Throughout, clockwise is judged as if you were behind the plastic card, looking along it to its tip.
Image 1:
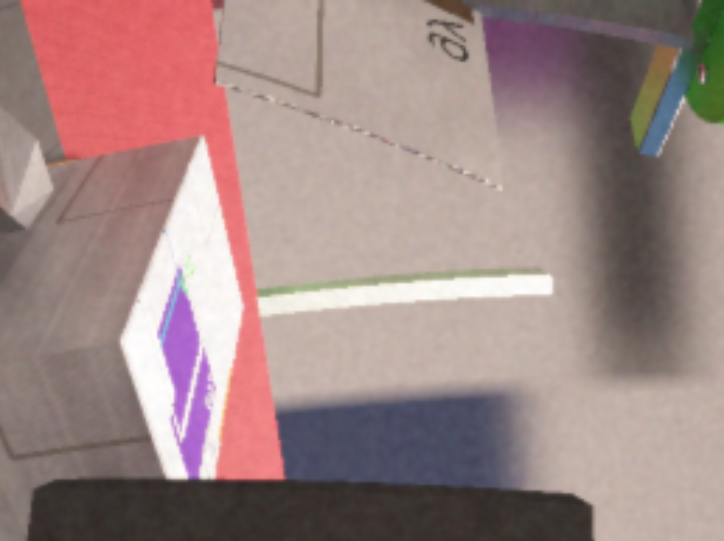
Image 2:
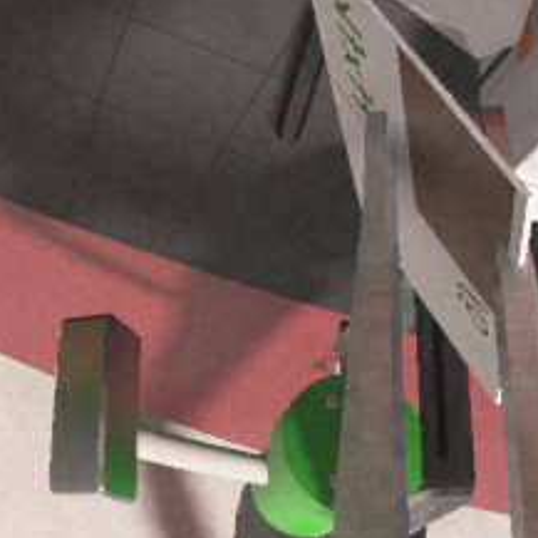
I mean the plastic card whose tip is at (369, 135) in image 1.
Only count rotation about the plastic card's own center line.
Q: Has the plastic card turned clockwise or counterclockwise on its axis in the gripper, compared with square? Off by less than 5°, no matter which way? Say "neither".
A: counterclockwise
